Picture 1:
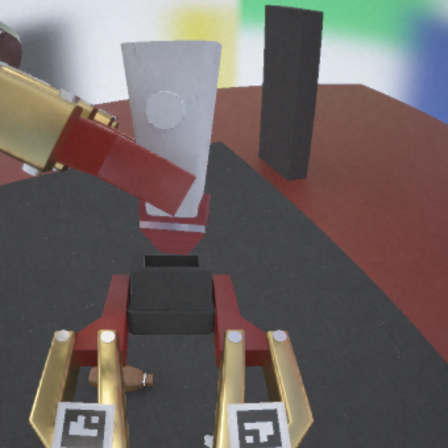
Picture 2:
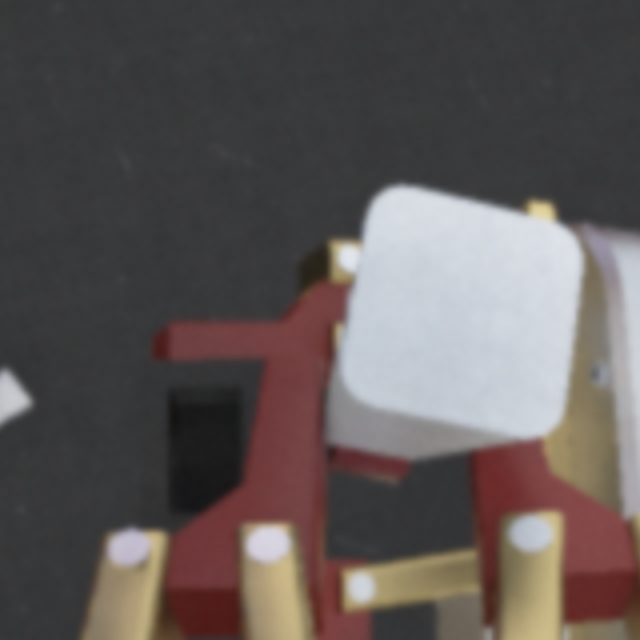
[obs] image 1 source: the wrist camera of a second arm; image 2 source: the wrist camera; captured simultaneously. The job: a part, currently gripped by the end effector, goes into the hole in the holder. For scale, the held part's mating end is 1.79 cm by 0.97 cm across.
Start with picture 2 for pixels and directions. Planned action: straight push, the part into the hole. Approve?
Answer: No. Tilt the part's tail end 9 degrees left, pivoting on its tip. Roll it 12 degrees counterclockwise, as seen from its tail end. Shift the part 23.1 mm left and 2.2 mm toward the bottom of the picture. Then guide it straight in.

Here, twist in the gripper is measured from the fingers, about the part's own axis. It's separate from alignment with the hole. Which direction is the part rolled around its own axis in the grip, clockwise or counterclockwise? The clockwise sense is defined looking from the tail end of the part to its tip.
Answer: clockwise

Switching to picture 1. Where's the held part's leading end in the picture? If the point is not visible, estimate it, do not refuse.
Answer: [175, 250]

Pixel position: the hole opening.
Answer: [171, 260]

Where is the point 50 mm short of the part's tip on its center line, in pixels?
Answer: [174, 72]

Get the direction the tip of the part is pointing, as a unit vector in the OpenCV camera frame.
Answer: [0.01, 0.86, 0.51]

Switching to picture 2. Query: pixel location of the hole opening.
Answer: [205, 449]

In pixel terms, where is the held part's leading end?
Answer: [360, 422]

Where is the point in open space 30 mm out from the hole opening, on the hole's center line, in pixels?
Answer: [182, 408]

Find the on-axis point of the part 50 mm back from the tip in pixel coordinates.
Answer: [447, 330]

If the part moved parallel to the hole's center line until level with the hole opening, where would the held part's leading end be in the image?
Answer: [358, 437]

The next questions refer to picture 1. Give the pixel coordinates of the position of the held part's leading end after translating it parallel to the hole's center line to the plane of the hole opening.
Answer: [175, 287]
